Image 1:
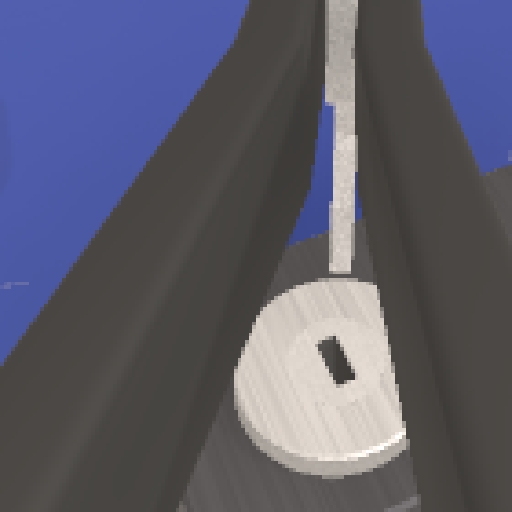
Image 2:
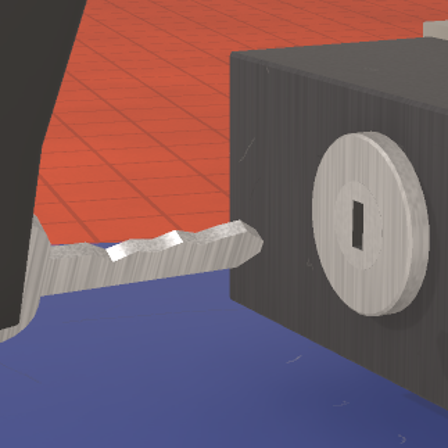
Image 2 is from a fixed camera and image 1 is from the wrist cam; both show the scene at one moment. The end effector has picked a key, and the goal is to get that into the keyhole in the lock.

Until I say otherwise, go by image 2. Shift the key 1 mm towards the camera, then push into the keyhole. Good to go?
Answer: Not yet. Turn the key 28° counterclockwise, as seen from its rear end. Then make that move, and slide it straight in.

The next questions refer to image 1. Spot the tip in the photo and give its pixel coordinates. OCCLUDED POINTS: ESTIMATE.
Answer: (341, 267)

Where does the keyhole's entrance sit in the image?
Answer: (336, 360)

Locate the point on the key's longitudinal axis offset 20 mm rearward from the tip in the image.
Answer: (345, 140)

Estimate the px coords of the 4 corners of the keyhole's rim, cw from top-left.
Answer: (315, 343), (335, 335), (357, 378), (337, 387)

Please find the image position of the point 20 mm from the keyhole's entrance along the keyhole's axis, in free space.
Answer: (339, 244)

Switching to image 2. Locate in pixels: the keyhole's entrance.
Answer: (358, 225)

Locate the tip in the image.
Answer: (257, 240)

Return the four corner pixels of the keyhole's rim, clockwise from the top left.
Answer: (353, 199), (363, 203), (363, 251), (352, 246)

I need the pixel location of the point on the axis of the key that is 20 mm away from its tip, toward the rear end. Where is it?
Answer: (121, 259)

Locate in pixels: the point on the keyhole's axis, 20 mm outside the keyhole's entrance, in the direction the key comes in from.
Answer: (230, 243)

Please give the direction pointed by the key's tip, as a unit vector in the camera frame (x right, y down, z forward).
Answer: [0.85, -0.09, 0.52]

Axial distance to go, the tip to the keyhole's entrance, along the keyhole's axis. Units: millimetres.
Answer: 16 mm

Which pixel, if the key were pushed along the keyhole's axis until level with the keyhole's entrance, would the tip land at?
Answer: (356, 227)

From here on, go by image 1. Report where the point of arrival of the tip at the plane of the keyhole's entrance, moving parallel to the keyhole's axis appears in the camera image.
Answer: (338, 357)
